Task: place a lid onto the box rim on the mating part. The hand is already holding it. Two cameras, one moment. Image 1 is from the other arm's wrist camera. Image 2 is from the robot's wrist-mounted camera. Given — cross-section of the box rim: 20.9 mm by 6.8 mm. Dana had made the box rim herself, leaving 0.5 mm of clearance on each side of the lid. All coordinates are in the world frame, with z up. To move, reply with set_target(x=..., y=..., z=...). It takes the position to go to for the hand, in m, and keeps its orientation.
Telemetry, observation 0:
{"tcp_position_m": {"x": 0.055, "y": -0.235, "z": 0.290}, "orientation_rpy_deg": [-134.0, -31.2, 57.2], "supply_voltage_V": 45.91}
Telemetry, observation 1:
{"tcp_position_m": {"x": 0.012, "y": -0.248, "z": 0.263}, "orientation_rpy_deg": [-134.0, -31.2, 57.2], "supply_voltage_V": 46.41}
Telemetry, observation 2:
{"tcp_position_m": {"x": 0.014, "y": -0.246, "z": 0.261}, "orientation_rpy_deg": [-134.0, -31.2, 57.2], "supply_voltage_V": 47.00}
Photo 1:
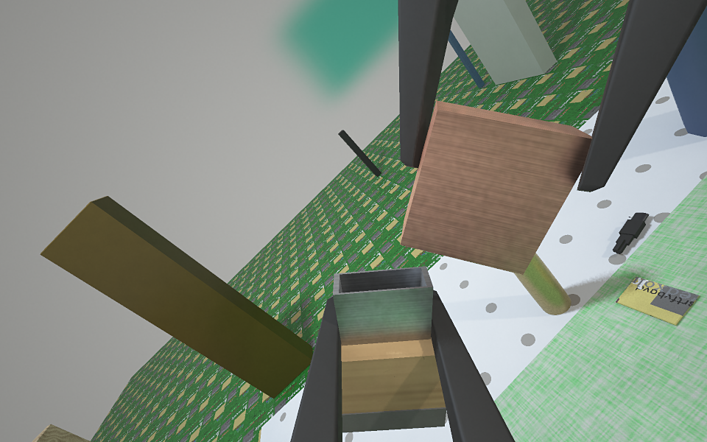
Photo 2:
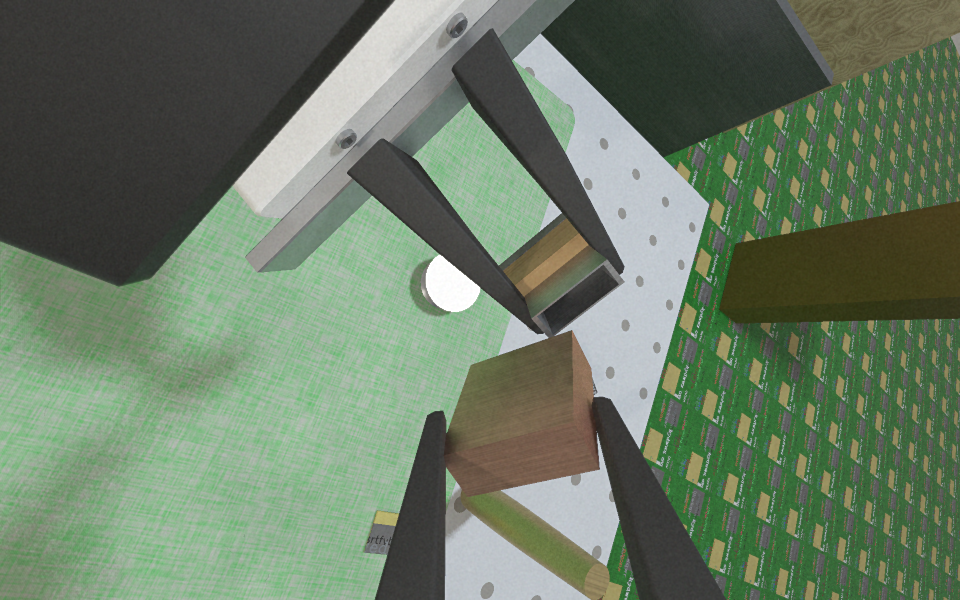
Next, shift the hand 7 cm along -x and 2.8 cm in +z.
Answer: set_target(x=-0.056, y=-0.246, z=0.289)
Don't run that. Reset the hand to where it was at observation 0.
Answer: set_target(x=0.055, y=-0.235, z=0.290)
